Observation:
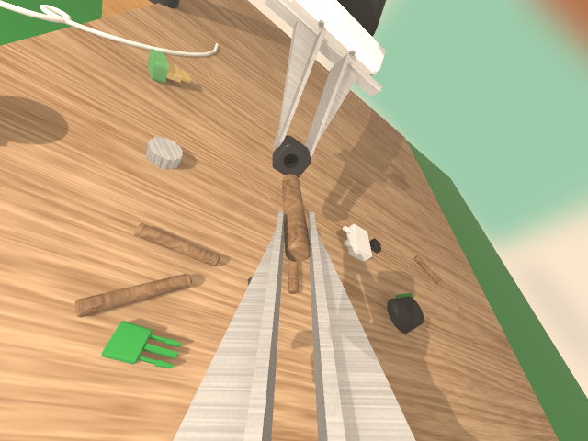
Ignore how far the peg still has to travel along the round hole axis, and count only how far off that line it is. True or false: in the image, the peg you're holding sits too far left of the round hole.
True
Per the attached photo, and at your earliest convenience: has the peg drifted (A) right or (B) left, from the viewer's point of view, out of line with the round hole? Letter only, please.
B
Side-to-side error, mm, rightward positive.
-1.6 mm
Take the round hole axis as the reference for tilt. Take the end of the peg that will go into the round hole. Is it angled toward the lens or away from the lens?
Away from the lens
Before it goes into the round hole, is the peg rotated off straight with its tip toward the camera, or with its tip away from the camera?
It's rotated with its tip away from the camera.
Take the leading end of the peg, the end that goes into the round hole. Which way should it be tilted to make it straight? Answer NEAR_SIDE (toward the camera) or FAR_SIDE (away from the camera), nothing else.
NEAR_SIDE
